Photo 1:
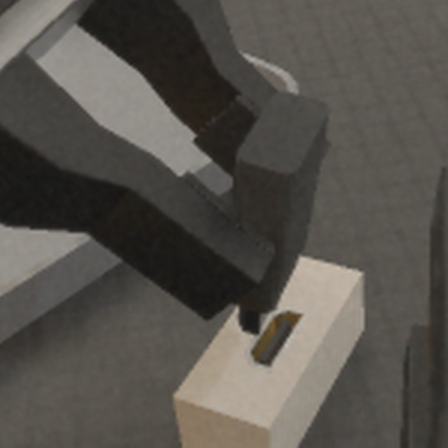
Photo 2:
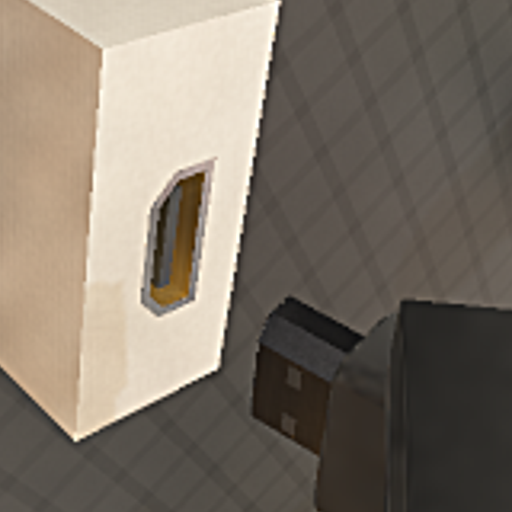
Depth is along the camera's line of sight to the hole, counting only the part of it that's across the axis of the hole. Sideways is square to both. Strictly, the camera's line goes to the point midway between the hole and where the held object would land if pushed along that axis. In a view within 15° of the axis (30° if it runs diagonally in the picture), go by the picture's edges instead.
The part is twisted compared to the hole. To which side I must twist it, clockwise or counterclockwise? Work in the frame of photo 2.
Clockwise

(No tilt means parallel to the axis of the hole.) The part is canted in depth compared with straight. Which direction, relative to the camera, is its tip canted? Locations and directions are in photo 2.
Toward the camera

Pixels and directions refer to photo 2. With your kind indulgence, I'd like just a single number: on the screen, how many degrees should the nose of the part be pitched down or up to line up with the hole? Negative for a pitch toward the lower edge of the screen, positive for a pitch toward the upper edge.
+9°

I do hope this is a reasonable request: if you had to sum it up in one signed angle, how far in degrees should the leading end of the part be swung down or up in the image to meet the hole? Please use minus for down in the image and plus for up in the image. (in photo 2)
+9°

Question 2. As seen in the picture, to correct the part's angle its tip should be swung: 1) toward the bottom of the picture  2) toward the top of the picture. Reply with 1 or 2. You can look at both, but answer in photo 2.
2

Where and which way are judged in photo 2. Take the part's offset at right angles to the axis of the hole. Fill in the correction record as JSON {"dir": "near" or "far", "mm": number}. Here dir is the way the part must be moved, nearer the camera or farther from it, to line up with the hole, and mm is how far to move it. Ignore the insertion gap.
{"dir": "near", "mm": 4}

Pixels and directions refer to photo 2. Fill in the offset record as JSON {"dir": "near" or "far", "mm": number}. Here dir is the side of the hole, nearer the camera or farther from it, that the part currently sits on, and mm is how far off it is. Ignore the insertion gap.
{"dir": "far", "mm": 4}

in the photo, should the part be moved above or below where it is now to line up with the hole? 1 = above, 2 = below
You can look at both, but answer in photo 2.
1

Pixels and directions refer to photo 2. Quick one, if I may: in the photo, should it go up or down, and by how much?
Up, 3 mm

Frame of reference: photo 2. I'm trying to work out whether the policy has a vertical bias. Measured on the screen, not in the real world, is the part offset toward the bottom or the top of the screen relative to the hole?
Bottom
